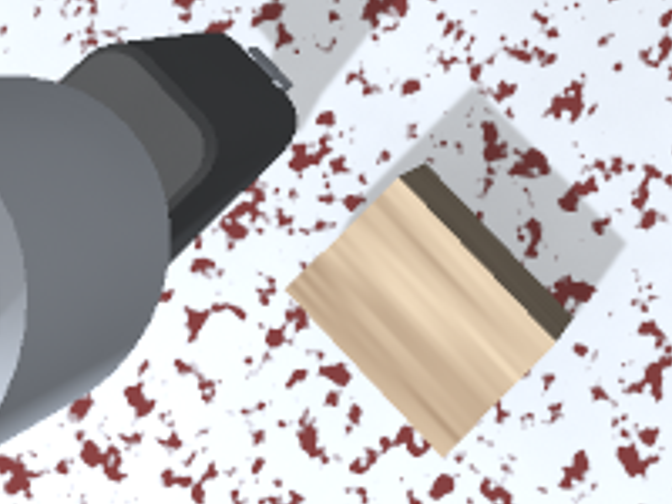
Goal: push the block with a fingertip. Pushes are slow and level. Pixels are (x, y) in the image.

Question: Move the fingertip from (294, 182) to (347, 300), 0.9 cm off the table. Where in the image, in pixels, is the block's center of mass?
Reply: (433, 304)

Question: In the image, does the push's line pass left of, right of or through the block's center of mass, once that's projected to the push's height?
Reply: Left of it

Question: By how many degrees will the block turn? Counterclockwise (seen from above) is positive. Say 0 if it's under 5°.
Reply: 12
